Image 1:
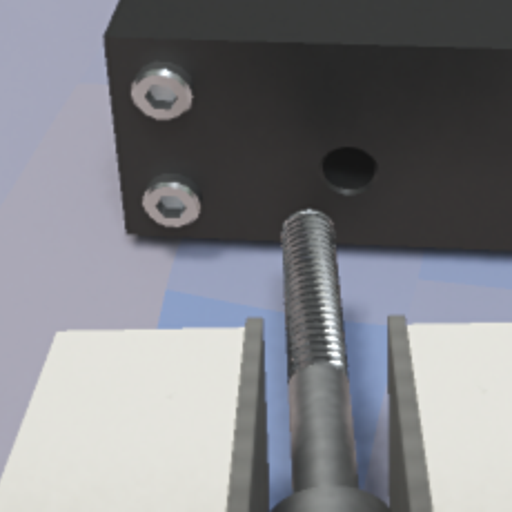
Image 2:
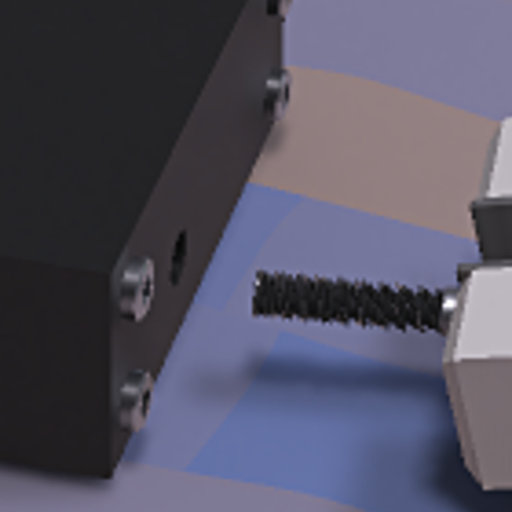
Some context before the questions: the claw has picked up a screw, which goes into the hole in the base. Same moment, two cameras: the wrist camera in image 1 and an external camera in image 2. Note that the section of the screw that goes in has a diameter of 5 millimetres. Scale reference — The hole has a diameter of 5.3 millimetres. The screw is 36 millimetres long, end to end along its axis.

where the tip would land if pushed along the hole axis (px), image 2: (169, 278)

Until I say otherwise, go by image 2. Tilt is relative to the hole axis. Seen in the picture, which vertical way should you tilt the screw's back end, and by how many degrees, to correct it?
Down, 4°
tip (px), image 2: (255, 293)
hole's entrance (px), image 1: (348, 170)
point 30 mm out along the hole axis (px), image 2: (474, 308)
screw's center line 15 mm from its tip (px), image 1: (316, 351)

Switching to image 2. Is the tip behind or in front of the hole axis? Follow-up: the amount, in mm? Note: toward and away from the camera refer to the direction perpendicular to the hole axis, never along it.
2.7 mm in front

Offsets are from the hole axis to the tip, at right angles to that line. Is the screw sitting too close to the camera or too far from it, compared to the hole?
Too close
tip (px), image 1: (307, 228)

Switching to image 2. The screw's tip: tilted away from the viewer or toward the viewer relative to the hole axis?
toward

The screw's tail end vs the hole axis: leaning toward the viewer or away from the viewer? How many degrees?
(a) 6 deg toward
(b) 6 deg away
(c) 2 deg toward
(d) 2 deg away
b
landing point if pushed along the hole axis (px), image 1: (314, 170)
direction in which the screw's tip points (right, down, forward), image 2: [-0.99, -0.09, 0.06]
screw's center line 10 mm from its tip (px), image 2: (356, 303)
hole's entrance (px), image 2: (179, 257)
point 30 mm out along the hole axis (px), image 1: (330, 414)
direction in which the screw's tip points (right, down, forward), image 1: [-0.05, -0.49, 0.87]

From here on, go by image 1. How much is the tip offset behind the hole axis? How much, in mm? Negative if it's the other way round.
+0.3
